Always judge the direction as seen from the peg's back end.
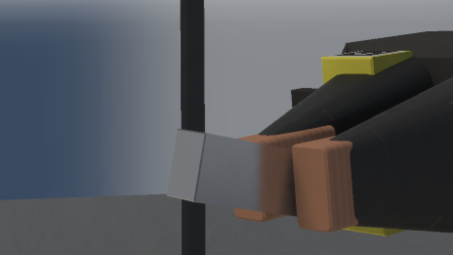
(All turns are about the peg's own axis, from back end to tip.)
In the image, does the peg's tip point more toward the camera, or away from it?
toward
